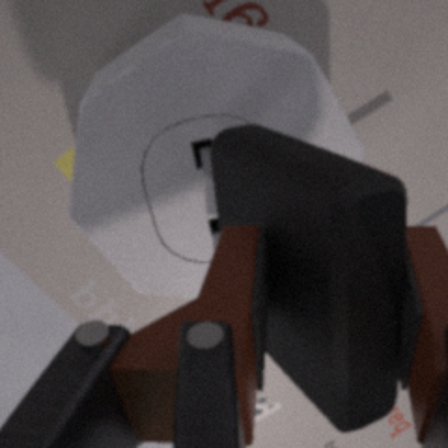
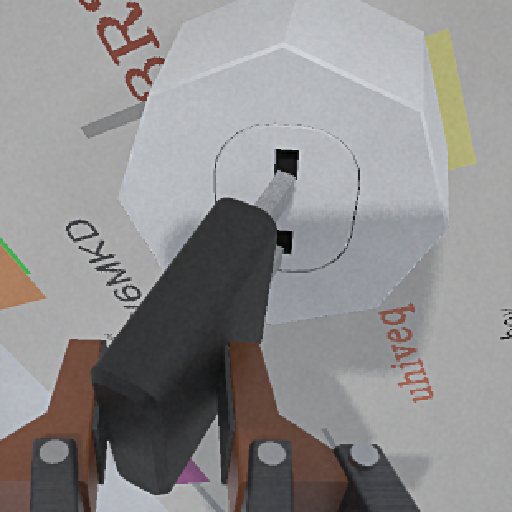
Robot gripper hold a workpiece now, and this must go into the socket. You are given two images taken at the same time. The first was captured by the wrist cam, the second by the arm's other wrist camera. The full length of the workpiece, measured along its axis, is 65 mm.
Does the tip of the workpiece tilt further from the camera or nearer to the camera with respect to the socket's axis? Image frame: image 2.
Nearer
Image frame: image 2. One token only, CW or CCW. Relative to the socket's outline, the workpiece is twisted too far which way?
CW
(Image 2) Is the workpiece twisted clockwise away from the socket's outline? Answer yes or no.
Yes
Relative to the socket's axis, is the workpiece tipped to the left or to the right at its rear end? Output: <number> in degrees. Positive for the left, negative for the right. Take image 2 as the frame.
16
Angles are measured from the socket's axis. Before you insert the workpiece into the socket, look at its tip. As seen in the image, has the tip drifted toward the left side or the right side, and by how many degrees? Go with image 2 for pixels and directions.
The right side, 16 degrees
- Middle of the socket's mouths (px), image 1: [212, 193]
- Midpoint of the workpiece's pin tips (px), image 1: [214, 202]
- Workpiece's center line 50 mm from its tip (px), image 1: [323, 284]
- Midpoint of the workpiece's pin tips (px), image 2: [280, 220]
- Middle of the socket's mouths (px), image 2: [283, 205]
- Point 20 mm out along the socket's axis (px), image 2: [271, 263]
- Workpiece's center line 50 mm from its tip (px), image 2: [170, 385]
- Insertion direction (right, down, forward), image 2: [0.21, -0.78, 0.59]
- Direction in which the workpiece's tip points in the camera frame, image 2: [0.49, -0.76, 0.44]
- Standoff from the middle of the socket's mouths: 5.4 mm
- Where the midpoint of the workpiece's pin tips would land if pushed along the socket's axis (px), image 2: [283, 205]
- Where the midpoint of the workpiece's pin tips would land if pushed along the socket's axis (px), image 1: [212, 193]
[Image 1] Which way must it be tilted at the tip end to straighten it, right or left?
right
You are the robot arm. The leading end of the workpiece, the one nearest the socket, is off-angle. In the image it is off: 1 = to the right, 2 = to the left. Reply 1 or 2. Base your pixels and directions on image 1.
2
